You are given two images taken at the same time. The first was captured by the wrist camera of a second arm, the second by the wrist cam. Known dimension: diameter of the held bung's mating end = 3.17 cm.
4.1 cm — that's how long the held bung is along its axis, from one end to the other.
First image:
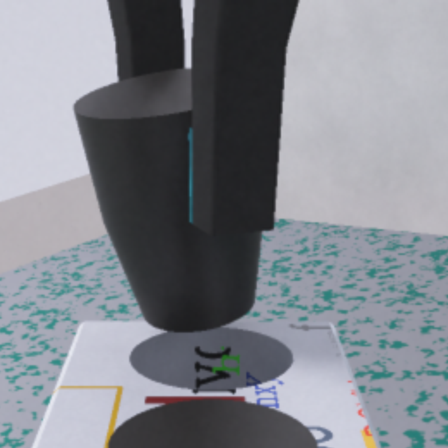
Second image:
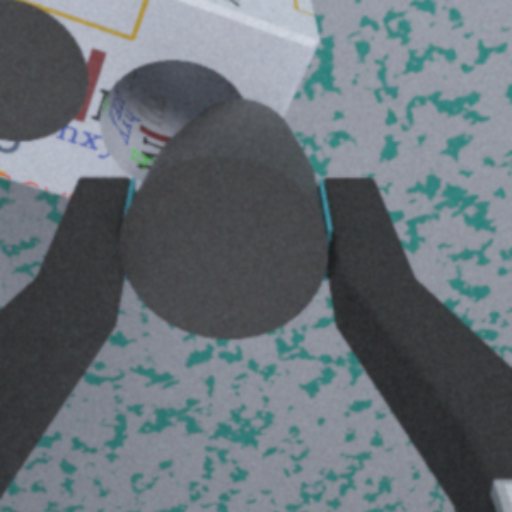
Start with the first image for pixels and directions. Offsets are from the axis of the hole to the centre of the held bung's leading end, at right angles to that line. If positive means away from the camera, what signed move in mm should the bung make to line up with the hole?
-13.8 mm
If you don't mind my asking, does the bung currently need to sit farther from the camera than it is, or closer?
closer
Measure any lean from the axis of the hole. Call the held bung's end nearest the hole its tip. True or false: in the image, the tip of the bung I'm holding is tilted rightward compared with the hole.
True
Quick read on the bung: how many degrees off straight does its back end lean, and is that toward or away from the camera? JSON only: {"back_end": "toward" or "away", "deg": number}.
{"back_end": "toward", "deg": 7}
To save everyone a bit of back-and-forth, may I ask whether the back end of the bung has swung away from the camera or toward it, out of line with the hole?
Toward
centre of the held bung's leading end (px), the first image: (198, 305)
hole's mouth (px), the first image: (211, 355)
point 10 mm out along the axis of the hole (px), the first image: (211, 306)
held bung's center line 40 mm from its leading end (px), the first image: (167, 94)
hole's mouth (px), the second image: (175, 127)
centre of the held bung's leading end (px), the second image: (239, 152)
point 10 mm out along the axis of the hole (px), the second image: (172, 153)
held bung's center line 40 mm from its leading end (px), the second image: (223, 249)
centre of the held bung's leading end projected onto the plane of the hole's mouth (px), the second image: (239, 137)
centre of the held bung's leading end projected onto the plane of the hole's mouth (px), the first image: (198, 331)
